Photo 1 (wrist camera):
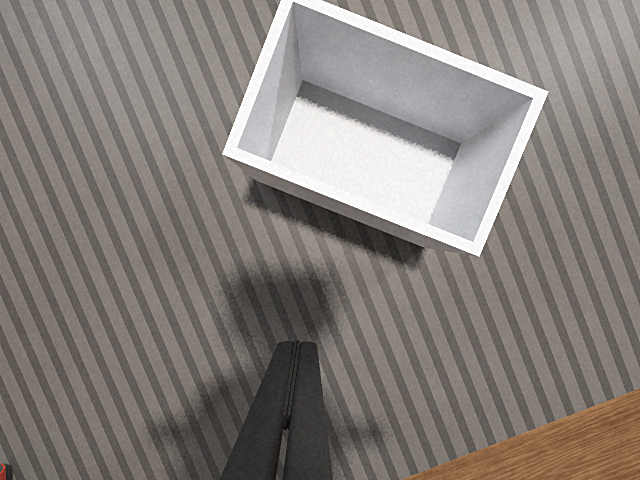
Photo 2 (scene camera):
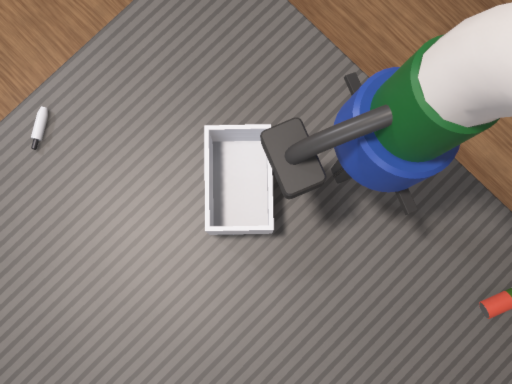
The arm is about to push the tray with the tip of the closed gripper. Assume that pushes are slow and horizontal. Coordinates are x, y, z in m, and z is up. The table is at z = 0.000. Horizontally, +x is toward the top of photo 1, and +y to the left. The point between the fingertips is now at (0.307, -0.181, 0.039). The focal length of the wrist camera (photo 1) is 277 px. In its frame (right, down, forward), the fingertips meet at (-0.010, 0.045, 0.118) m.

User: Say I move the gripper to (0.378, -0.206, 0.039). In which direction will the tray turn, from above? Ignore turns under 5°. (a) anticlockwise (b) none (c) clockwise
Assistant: b
